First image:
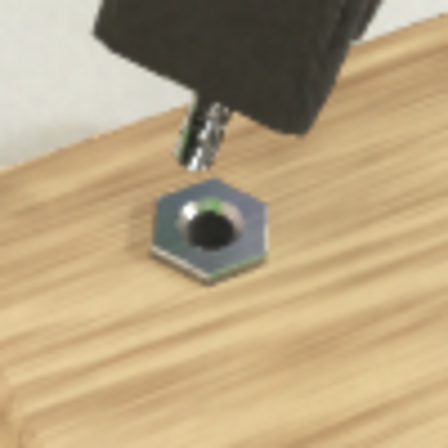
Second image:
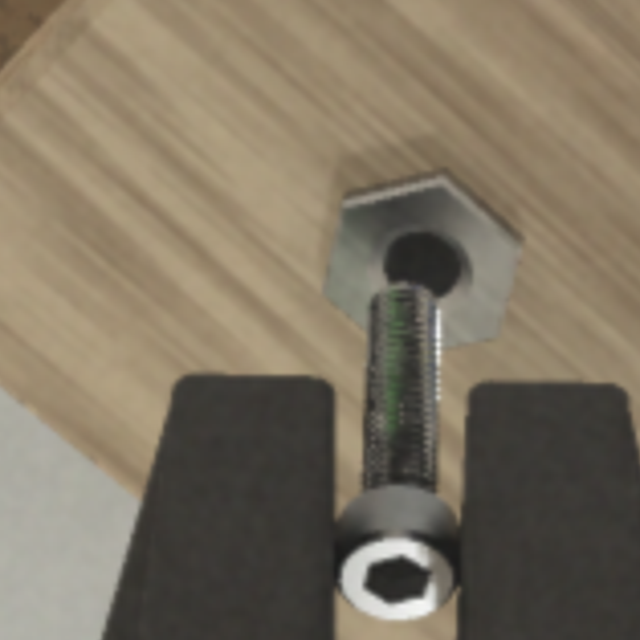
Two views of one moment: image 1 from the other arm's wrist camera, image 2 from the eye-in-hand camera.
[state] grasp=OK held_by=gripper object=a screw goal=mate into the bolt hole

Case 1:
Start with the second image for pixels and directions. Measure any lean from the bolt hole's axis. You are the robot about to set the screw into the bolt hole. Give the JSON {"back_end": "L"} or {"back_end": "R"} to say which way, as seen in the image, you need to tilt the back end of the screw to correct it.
{"back_end": "L"}
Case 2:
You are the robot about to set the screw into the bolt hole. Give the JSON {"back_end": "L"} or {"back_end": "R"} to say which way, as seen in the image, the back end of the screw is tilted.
{"back_end": "R"}
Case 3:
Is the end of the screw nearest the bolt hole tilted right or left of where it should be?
left
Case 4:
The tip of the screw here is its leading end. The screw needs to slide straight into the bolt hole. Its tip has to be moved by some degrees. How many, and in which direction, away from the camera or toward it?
9 degrees, away from the camera.
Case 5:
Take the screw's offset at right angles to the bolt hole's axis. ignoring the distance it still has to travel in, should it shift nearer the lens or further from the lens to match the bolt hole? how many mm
further from the lens, 2.5 mm
